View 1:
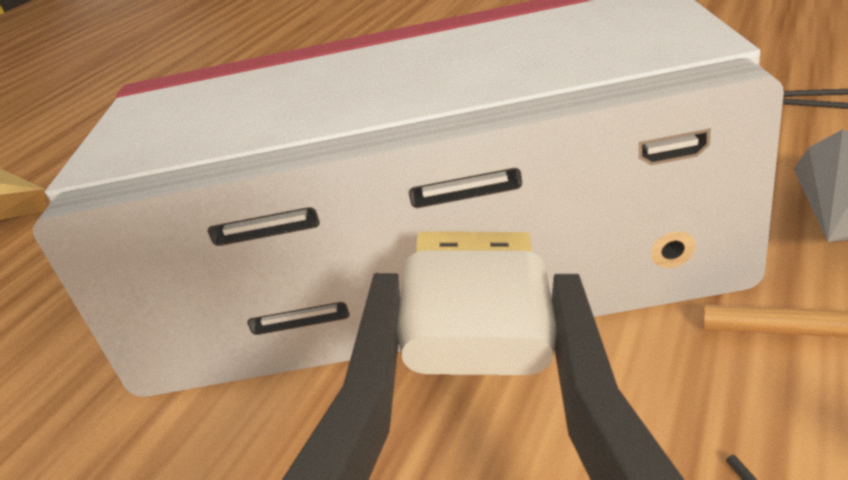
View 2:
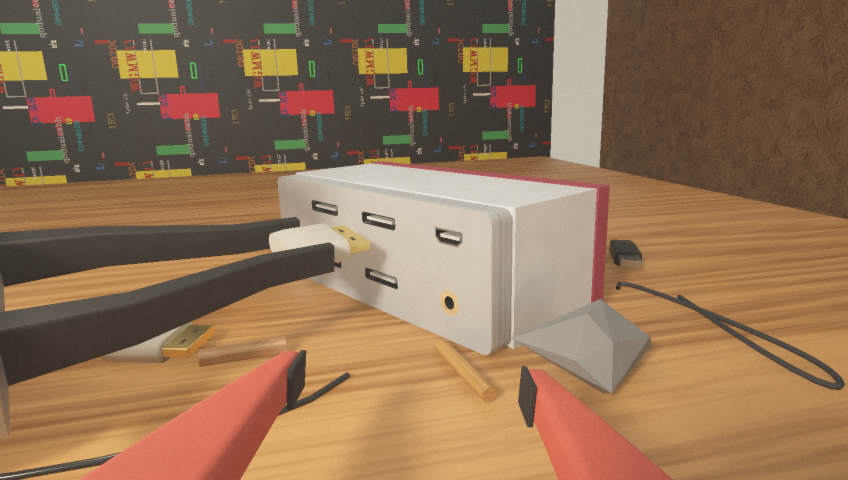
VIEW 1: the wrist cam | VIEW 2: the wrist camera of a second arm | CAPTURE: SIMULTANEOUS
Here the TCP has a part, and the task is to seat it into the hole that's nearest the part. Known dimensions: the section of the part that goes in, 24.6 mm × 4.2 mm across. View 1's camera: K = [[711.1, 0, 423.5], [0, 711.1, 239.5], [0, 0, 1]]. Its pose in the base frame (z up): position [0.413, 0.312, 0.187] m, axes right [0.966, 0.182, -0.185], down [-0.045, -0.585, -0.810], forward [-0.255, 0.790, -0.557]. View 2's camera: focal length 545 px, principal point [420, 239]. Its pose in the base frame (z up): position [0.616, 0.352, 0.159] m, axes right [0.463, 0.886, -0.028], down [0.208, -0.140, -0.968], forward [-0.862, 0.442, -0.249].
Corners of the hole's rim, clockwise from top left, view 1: [409, 189], [518, 168], [520, 186], [413, 207]
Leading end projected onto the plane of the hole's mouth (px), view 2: [378, 232]
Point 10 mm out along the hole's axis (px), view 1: [470, 210]
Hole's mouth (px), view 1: [465, 188]
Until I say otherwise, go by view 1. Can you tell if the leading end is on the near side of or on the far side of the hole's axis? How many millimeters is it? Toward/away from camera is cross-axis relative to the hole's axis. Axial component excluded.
5.9 mm to the far side
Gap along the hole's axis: 12.4 mm
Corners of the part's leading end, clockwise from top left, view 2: [344, 224], [370, 242], [370, 250], [343, 232]
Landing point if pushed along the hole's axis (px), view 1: [467, 209]
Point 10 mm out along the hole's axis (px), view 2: [360, 224]
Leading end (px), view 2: [356, 237]
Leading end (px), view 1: [473, 239]
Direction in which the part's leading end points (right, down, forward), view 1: [0.04, -0.56, 0.83]
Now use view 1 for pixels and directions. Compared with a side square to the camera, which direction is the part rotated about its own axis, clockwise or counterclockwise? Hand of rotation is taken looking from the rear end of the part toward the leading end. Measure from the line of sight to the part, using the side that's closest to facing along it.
Clockwise
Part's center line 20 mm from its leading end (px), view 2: [317, 244]
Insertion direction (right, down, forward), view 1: [-0.05, -0.56, 0.83]
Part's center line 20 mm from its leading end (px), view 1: [475, 295]
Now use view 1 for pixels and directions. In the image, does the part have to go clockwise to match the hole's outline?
No.
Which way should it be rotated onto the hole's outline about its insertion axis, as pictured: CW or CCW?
CCW
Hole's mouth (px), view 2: [377, 220]
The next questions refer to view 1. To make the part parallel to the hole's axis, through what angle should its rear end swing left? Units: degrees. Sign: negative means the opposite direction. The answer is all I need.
-5.4
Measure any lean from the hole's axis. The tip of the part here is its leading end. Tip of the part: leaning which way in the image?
Right
